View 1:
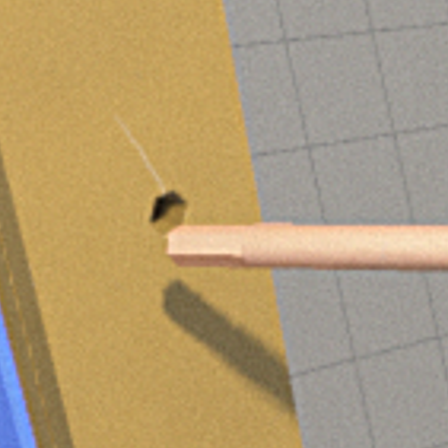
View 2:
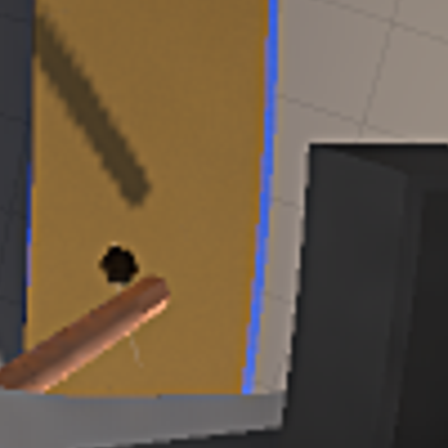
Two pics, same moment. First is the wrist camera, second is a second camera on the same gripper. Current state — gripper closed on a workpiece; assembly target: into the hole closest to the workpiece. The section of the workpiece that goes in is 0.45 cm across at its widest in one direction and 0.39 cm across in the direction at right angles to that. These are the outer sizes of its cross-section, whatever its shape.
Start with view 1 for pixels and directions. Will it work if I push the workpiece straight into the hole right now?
Not yet. Swing the workpiece's tail end 15° down in the image and 13° toward the camera, pivoting on its leading end. Shift the workpiece 3.0 mm up in the image and 4.7 mm away from the camera. Then guide it straight in.
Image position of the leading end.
(177, 245)
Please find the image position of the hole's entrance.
(170, 213)
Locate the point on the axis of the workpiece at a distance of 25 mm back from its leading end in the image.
(378, 247)
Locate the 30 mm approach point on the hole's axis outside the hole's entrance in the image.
(341, 272)
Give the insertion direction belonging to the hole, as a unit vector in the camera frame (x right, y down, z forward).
[-0.67, -0.22, 0.70]
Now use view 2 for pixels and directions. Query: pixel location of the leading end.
(156, 291)
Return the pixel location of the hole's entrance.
(119, 265)
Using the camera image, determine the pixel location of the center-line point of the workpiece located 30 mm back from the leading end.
(52, 360)
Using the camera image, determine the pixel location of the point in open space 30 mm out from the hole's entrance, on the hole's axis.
(98, 323)
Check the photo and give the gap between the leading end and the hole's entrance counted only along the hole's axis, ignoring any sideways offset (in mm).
9.6 mm
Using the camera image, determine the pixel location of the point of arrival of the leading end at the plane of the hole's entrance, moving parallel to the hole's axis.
(160, 274)
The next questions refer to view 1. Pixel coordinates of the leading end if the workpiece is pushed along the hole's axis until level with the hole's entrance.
(128, 227)
